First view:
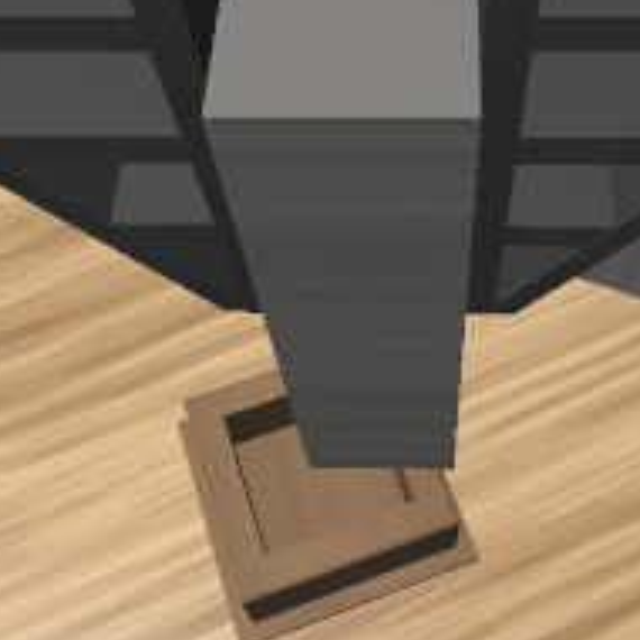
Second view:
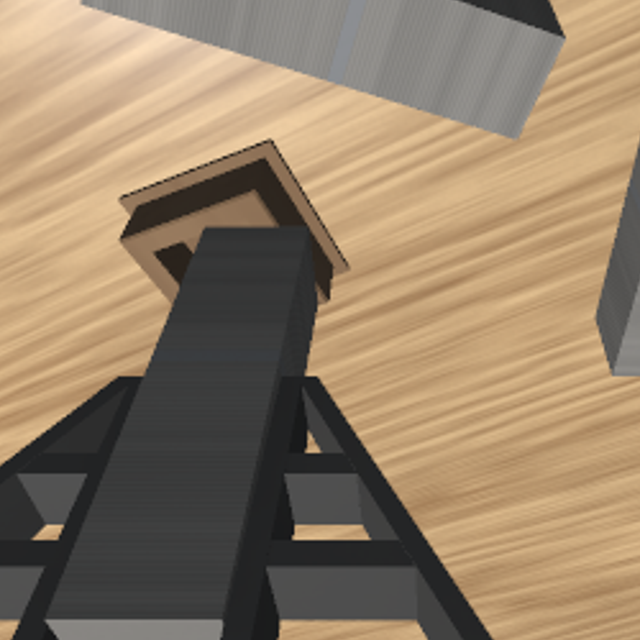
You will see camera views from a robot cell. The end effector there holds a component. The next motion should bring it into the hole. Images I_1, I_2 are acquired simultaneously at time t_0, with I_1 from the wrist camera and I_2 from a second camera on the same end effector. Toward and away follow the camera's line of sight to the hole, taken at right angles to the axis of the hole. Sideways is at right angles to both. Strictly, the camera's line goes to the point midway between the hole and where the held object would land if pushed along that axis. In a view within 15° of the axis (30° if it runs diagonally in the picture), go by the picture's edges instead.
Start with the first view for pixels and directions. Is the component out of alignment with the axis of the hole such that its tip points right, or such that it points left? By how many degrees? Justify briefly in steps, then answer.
Tip at (383, 401)
50 mm back along its center line: (351, 60)
If it were straight, that would be at (372, 55)
The difference has a component of 21.6 px left
At about 17.2 px/mm, that's 21.6 / 17.2 = 1.3 mm
Its tail end leans asin(1.3 / 50) = 1° that way, so its tip points right
Answer: right, 1 degree
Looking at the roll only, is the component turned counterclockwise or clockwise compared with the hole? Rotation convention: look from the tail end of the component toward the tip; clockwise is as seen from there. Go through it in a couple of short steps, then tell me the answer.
Across its tip, its midline runs from (314, 400) to (453, 402)
Matched to the hole, that would run from (317, 425) to (448, 378)
So it's rolled about 22° clockwise
Answer: clockwise
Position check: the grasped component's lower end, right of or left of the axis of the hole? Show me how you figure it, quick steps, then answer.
Tip at (383, 401), hole at (317, 458)
Gap along the axis ≈ 4.1 mm
Pushed straight in, it lands at (384, 417)
Its miss has a component of 71.4 px right
Scale that way ≈ 9.52 px/mm
Offset = 71.4 / 9.52 = 7.5 mm
Answer: right
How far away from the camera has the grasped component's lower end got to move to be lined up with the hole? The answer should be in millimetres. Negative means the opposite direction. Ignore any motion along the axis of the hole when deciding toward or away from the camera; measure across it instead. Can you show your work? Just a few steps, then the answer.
The first view: tip at (383, 401), hole at (317, 458)
The second view: tip at (263, 266), hole at (227, 274)
Let g be the gap along the axis, d the offset away from the first view's camera, and s the offset to the right in the first view
s ≈ 7.5 mm
In the first view it looks 4.1 mm out along the axis: 0.36 g + 0.93 d - 0.1 s = 4.1
In the second view it looks -2.5 mm out along the axis: 0.66 g - 0.64 d - 0.38 s = -2.5
Solving: g = 4.1 mm, d = 3.6 mm
Answer: -3.6
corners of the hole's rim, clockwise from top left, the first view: (222, 416), (363, 369), (415, 501), (265, 556)
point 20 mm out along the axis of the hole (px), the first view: (300, 376)
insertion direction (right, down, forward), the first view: [0.00, 0.50, 0.87]
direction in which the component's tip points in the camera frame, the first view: [0.02, 0.49, 0.87]
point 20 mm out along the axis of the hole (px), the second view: (197, 371)
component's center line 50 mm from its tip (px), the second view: (165, 617)
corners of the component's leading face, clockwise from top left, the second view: (204, 226), (308, 226), (318, 302), (222, 302)
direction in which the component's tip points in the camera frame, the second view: [0.00, -0.62, 0.79]
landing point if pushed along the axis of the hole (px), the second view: (268, 248)
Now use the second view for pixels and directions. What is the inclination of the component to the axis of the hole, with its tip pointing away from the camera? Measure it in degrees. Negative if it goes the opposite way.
-1
